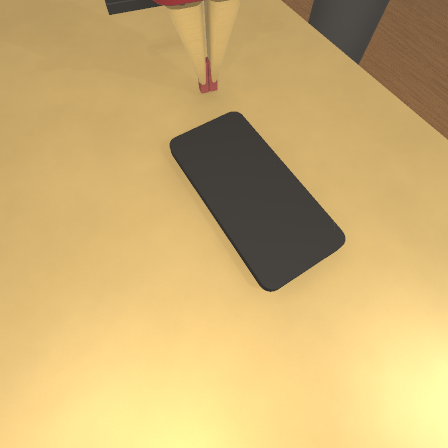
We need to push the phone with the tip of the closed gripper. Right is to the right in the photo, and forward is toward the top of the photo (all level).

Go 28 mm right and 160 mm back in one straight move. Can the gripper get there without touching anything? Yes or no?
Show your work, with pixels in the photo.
Path of the gripper's tip: (208, 89) to (246, 266)
Height above the table: 4 mm to 4 mm
After 33 mm, a finger hits the phone at (223, 114).
Answer: No
